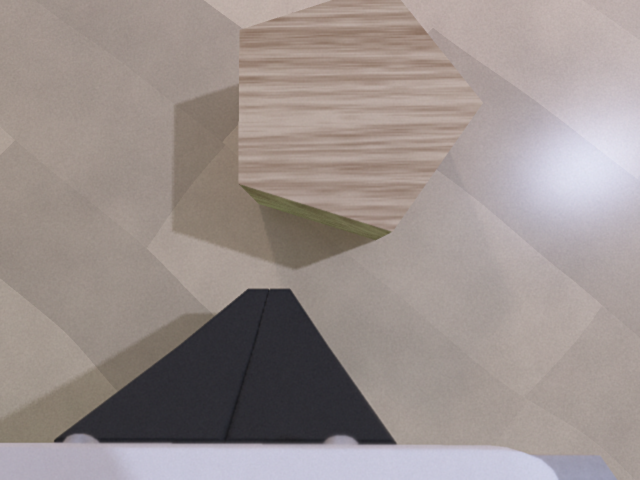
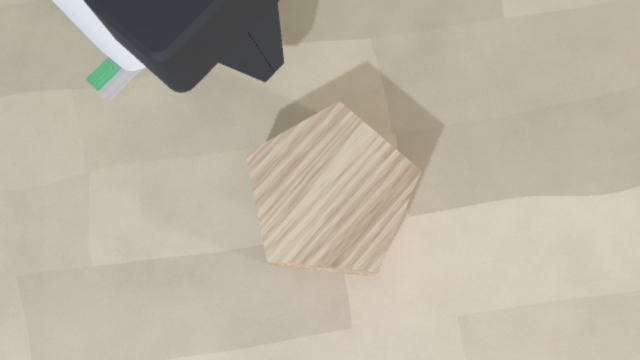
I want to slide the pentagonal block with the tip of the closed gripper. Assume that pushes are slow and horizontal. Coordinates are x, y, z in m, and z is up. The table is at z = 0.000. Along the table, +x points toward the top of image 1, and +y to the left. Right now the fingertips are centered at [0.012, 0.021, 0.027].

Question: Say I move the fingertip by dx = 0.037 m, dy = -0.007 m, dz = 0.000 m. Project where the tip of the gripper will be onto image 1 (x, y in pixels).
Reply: [294, 166]

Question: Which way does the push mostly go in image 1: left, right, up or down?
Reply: up

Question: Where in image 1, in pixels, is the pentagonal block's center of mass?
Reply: [344, 126]

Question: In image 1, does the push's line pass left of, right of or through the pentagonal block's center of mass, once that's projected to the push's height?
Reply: Left of it

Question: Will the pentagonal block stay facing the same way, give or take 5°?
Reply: No.

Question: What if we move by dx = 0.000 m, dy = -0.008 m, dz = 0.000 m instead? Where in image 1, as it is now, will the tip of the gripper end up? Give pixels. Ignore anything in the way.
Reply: [299, 296]

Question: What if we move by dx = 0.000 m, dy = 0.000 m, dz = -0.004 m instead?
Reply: [271, 295]

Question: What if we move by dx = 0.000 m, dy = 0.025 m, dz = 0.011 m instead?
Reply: [164, 299]

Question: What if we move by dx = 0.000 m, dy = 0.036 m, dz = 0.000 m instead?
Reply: [142, 296]
